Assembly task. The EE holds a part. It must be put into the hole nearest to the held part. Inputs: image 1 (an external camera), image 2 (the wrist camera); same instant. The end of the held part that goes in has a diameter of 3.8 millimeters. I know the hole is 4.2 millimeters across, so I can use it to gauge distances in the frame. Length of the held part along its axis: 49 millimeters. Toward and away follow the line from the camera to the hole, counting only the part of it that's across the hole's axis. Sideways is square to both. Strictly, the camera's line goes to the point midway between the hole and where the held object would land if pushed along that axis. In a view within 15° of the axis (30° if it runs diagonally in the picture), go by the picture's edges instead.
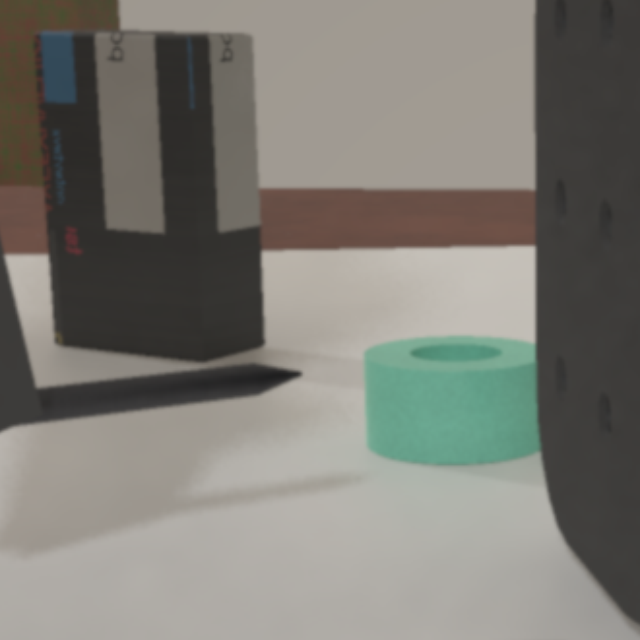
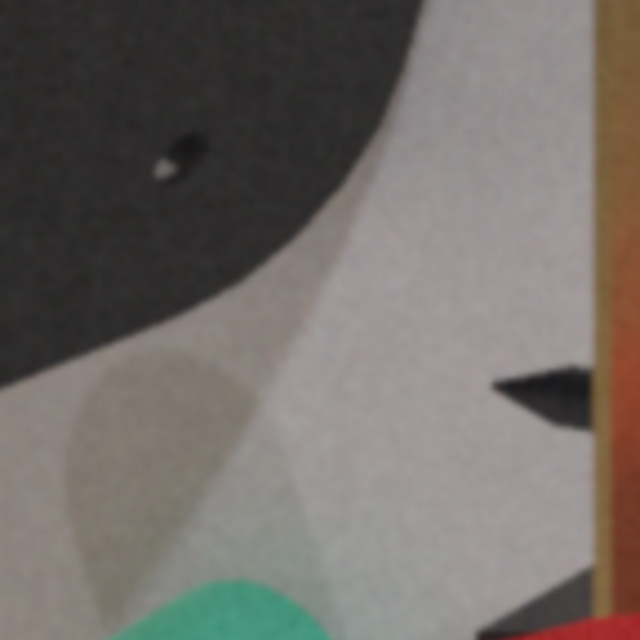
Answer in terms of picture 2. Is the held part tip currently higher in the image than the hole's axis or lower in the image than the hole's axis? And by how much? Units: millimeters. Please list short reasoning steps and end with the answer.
Tip at (493, 385), hole at (190, 161)
Gap along the axis ≈ 30.3 mm
Pushed straight in, it lands at (164, 199)
Its miss has a component of 46.4 px down in the image
Scale that way ≈ 15.9 px/mm
Offset = 46.4 / 15.9 = 2.9 mm
Answer: lower, 2.9 mm
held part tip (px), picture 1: (301, 373)
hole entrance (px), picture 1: (560, 378)
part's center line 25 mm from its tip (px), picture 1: (89, 399)
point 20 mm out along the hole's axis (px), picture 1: (393, 385)
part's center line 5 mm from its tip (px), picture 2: (556, 394)
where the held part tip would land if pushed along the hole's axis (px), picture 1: (555, 362)
